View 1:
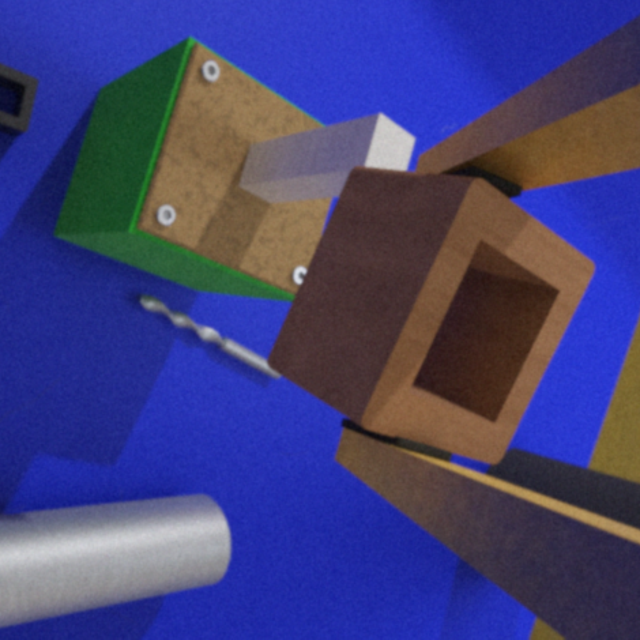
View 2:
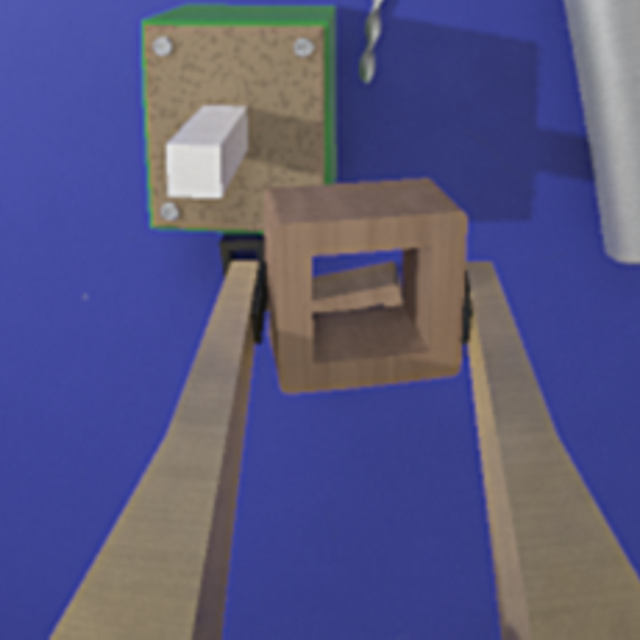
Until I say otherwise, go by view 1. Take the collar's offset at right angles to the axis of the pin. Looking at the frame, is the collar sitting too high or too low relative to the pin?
Too low

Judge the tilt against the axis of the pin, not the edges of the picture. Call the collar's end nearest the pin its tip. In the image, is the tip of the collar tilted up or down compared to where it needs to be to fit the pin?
up

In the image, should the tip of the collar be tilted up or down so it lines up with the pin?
down

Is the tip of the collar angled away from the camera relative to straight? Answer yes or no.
yes

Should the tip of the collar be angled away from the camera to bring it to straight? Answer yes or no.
no

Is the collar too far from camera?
No

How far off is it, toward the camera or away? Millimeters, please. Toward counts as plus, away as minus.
+26.3 mm

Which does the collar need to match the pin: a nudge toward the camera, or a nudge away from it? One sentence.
It needs a nudge away from the camera.
